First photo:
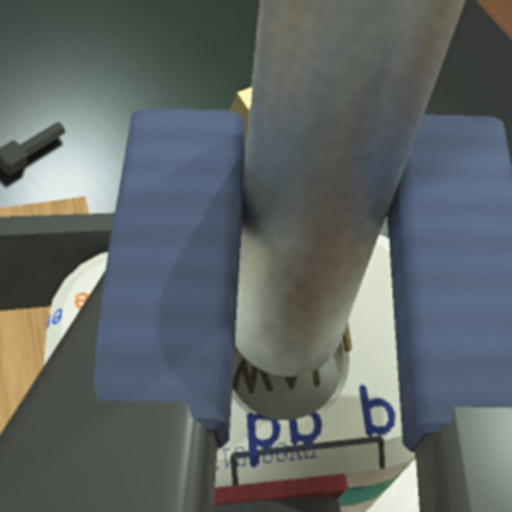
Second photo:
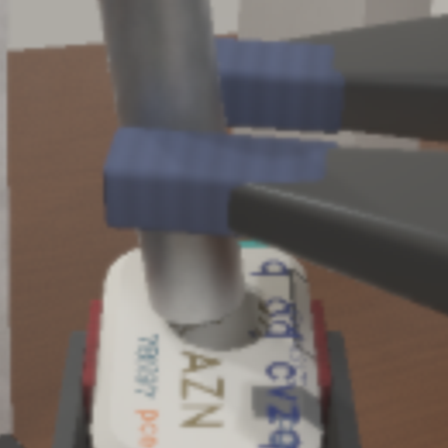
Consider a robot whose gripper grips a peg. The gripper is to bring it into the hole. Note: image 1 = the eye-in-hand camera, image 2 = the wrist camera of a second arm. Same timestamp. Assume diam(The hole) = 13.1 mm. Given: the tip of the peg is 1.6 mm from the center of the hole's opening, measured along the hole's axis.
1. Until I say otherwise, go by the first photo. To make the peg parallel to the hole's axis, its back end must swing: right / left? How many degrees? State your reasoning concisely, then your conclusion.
Leading end at (285, 325)
30 mm back along its center line: (323, 157)
If it were straight, that would be at (291, 196)
The difference has a component of 31.2 px right
At about 12.69 px/mm, that's 31.2 / 12.69 = 2.5 mm
Its back end leans asin(2.5 / 30) = 5° that way, so its leading end points left
=> Left, 5°
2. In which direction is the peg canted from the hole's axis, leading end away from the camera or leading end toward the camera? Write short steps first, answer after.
Leading end at (285, 325)
30 mm back along its center line: (323, 157)
If it were straight, that would be at (291, 196)
The difference has a component of 42.7 px away from the camera
At about 11.01 px/mm, that's 42.7 / 11.01 = 3.9 mm
Its back end leans asin(3.9 / 30) = 7° that way, so its leading end points toward the camera
=> Toward
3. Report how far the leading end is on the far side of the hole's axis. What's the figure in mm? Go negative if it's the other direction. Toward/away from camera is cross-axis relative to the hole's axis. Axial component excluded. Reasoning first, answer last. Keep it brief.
The first photo: leading end at (285, 325), hole at (285, 356)
The second photo: leading end at (198, 302), hole at (221, 313)
Let g be the gap along the axis, d the offset away from the first photo's camera, and s the offset to the right in the first photo
s ≈ -0.1 mm
In the first photo it looks 3.3 mm out along the axis: 0.28 g + 0.96 d = 3.3
In the second photo it looks 1.4 mm out along the axis: 0.75 g + 0.09 d + 0.66 s = 1.4
Solving: g = 1.6 mm, d = 3.0 mm
=> 3.0
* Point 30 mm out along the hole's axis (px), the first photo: (290, 241)
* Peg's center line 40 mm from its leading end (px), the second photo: (156, 15)
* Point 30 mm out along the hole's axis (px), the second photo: (223, 118)
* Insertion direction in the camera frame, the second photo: [0.00, 0.75, 0.66]
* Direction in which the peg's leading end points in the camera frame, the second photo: [0.12, 0.81, 0.58]
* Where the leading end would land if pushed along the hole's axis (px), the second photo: (198, 311)
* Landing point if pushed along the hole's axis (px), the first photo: (285, 329)
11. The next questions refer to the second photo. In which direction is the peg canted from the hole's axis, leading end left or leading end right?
Right
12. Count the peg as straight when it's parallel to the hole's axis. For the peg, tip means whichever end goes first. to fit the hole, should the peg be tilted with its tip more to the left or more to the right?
left
